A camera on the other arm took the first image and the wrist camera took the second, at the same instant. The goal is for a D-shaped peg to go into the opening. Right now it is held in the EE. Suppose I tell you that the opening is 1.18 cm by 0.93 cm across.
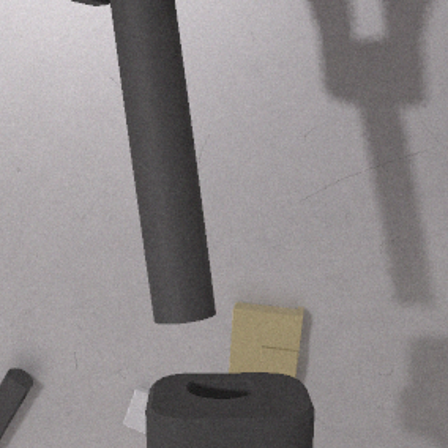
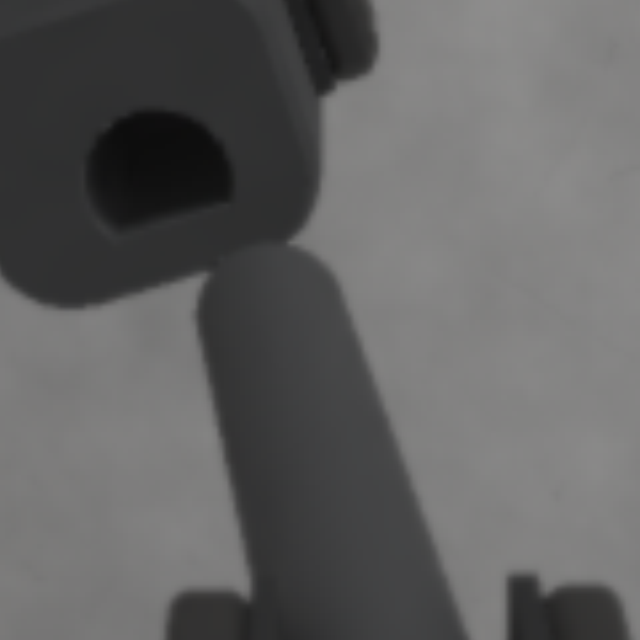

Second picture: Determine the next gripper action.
Tilt the D-shaped peg's rear end 8° left, pivoting on its tip. Twist it 3° clockwise, as seen from its rear end. Shift the D-shaped peg 0.0103 m left and 0.0060 m toward the camera. Then push it straight in.
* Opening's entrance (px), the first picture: [221, 386]
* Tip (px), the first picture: [185, 317]
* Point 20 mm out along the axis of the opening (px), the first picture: [221, 274]
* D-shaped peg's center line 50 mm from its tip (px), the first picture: [148, 47]
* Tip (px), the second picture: [270, 313]
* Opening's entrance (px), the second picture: [157, 181]
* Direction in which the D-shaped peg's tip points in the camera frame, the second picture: [-0.08, -0.36, 0.93]
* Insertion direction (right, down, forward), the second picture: [0.05, -0.34, 0.94]
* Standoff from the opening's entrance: 0.0101 m
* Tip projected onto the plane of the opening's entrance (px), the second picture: [273, 271]
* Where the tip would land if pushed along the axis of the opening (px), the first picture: [185, 369]
